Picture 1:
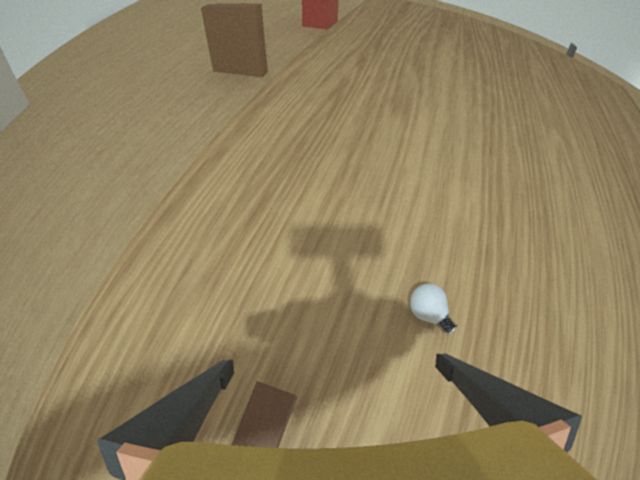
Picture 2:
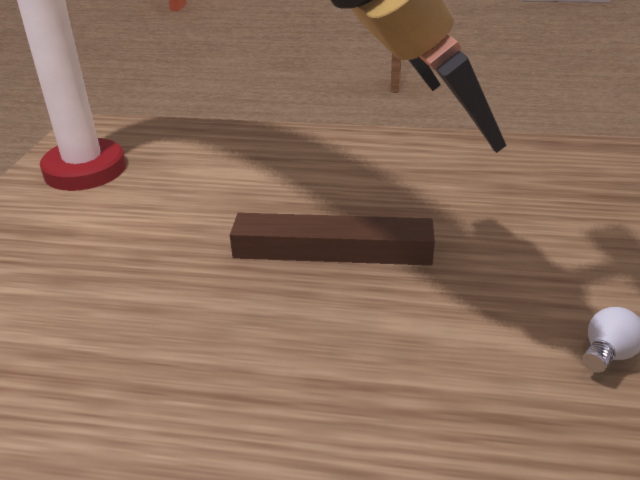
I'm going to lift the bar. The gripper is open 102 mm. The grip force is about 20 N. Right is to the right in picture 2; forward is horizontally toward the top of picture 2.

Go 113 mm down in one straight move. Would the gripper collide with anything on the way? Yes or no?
No
